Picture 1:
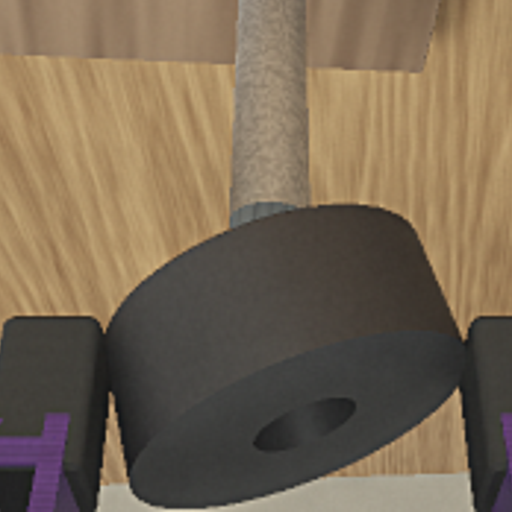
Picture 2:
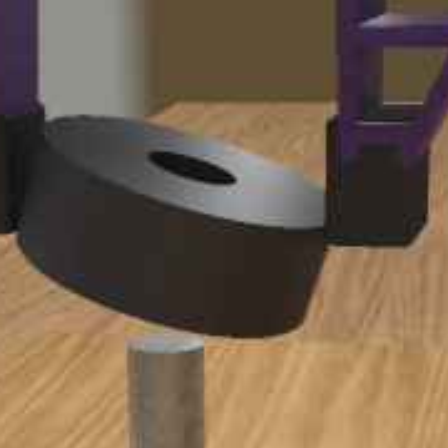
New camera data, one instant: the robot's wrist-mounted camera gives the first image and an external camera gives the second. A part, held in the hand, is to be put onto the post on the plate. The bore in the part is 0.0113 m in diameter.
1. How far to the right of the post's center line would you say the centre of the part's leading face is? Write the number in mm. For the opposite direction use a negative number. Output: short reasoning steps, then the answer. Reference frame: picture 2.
Leading end at (161,275), post at (165,342)
Gap along the axis ≈ 8.7 mm
Pushed straight on, it lands at (162,343)
Its miss has a component of 3.4 px to the left
Scale that way ≈ 7.96 px/mm
Offset = 3.4 / 7.96 = 0.4 mm
Final answer: -0.4

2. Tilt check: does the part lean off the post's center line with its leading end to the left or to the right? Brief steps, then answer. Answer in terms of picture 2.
Leading end at (161,275)
10 mm back along its center line: (183,199)
If it were straight, that would be at (159,194)
The difference has a component of 23.6 px to the right
At about 8.23 px/mm, that's 23.6 / 8.23 = 2.9 mm
Its rear end leans asin(2.9 / 10) = 17° that way, so its leading end points to the left
Final answer: Left

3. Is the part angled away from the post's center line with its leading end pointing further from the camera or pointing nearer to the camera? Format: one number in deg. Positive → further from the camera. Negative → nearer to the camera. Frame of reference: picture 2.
7
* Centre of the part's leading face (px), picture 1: (266,297)
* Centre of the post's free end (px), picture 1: (269,222)
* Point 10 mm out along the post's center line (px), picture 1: (268,306)
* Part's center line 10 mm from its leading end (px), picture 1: (293,386)
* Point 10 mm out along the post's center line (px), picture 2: (164,264)
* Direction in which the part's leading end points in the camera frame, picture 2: [-0.26, 0.87, 0.42]
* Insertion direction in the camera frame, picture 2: [0.03, 0.95, 0.32]
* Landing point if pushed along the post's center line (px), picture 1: (267,225)
